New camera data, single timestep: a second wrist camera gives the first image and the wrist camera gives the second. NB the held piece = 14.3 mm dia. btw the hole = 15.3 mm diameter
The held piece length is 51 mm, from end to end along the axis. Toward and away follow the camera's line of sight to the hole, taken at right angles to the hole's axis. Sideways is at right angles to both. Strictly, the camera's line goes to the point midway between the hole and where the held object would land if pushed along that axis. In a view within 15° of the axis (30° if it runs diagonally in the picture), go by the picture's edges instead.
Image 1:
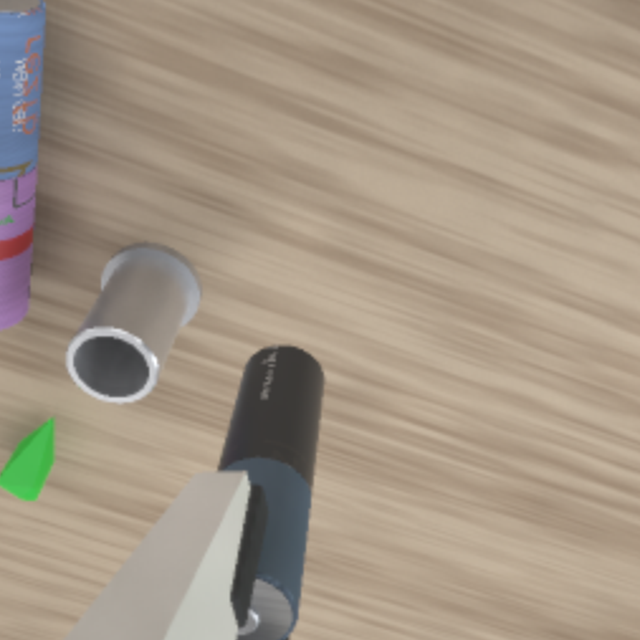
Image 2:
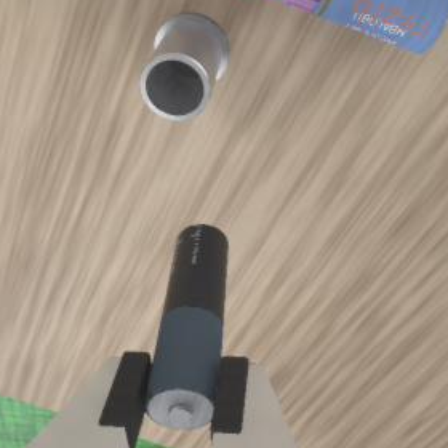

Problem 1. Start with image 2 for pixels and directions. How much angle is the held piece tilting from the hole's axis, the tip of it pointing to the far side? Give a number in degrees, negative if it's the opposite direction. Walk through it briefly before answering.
Tip at x=202, y=243
50 mm back along its center line: x=180, y=410
If it were straight, that would be at x=169, y=405
The difference has a component of 1.9 px to the far side
At about 3.22 px/mm, that's 1.9 / 3.22 = 0.6 mm
Its rear end leans asin(0.6 / 50) = 1° that way, so its tip points to the near side
So: -1

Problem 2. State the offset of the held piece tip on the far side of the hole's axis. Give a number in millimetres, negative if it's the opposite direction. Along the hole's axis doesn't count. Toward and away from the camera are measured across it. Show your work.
Image 2: tip at x=202, y=243, hole at x=174, y=88
Image 1: tip at x=284, y=378, hole at x=111, y=367
Let g be the gap along the axis, d the offset away from image 2's camera, and s the offset to the right in image 2
s ≈ 18.7 mm
In image 2 it looks 34.4 mm out along the axis: 0.41 g + 0.9 d - 0.15 s = 34.4
In image 1 it looks -10.6 mm out along the axis: 0.66 g - 0.22 d - 0.72 s = -10.6
Solving: g = 15.7 mm, d = 34.2 mm
So: 34.2

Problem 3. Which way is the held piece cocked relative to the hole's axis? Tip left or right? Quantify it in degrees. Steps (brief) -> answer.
Tip at x=202, y=243
50 mm back along its center line: x=180, y=410
If it were straight, that would be at x=169, y=405
The difference has a component of 12.7 px right
At about 5.16 px/mm, that's 12.7 / 5.16 = 2.5 mm
Its rear end leans asin(2.5 / 50) = 3° that way, so its tip points left
So: left, 3°
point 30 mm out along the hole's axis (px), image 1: x=56, y=473
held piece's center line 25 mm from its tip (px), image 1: x=265, y=474
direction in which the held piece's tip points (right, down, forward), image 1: [0.03, -0.46, 0.89]
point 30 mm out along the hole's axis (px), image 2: x=150, y=142
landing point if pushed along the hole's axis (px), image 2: x=209, y=210
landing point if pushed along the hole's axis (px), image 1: x=294, y=327
